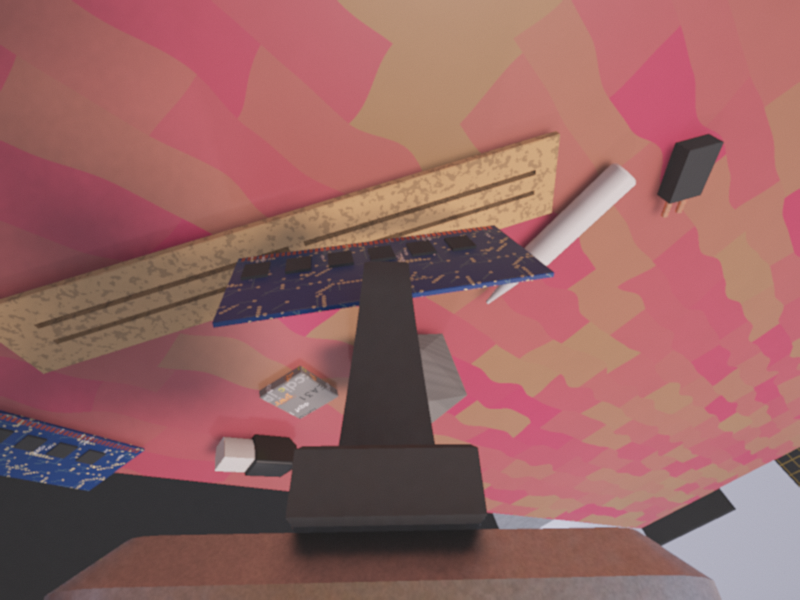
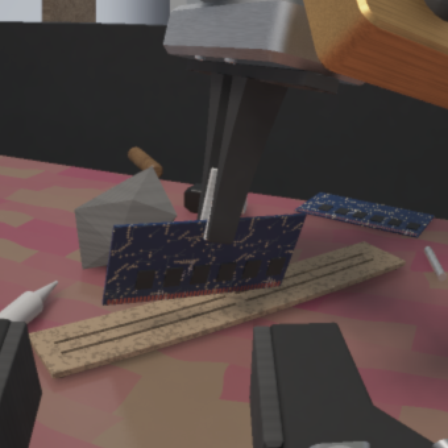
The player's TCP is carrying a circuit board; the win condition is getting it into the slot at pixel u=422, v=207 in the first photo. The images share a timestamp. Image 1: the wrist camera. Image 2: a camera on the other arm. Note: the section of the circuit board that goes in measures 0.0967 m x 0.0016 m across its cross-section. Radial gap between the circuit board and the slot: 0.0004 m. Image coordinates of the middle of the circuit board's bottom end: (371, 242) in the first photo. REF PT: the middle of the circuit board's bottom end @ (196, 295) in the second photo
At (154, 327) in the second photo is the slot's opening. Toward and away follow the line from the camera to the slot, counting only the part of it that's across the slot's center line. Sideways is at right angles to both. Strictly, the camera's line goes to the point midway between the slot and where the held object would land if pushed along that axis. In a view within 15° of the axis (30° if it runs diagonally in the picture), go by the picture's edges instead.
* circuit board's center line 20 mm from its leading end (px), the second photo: (204, 266)
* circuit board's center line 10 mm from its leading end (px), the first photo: (374, 251)
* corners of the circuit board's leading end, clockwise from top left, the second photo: (106, 303), (275, 284), (276, 286), (107, 305)
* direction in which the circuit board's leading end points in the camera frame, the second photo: [-0.22, 0.84, 0.49]
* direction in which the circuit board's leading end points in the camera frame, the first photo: [-0.18, -0.44, 0.88]
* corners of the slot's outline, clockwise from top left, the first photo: (307, 240), (532, 170), (531, 176), (309, 245)
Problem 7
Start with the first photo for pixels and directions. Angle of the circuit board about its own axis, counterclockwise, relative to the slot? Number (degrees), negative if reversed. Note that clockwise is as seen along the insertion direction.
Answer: -9
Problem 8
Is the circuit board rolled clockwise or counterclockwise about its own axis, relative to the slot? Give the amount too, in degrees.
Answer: 9 degrees clockwise
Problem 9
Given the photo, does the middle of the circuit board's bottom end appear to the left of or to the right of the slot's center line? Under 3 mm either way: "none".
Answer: left
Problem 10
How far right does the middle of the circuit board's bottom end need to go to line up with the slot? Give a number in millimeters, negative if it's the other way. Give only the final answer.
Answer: 23.7
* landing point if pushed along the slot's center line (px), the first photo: (364, 225)
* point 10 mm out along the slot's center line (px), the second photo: (153, 310)
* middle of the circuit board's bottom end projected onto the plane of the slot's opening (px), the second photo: (196, 315)
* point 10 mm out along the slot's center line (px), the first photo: (430, 221)
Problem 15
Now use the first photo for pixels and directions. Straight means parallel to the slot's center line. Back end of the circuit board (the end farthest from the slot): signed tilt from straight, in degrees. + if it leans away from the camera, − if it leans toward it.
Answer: -18°
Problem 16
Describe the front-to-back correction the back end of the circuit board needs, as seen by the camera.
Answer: Leaning away from the camera
